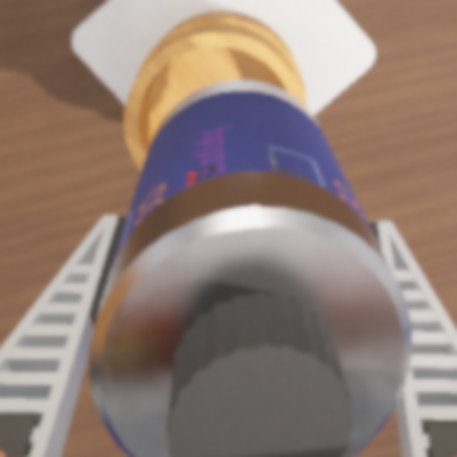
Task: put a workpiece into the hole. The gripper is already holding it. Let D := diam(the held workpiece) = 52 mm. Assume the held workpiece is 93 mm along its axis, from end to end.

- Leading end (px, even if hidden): (238, 166)

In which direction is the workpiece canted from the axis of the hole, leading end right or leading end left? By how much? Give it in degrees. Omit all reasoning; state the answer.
Left, 3 deg

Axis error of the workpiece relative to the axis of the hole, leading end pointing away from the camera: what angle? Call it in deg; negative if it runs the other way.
-2

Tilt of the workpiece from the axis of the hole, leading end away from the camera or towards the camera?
Towards
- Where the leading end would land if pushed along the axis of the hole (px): (240, 126)
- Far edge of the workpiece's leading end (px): (230, 243)
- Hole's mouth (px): (217, 122)

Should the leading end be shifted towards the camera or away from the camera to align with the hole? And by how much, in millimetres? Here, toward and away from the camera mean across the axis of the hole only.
Towards, 0.4 mm
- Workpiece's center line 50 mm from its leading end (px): (246, 260)

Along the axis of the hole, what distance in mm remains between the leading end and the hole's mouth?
Hard to tell at this size: about 22 to 45 mm. A closer look would settle it.
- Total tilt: 4 deg
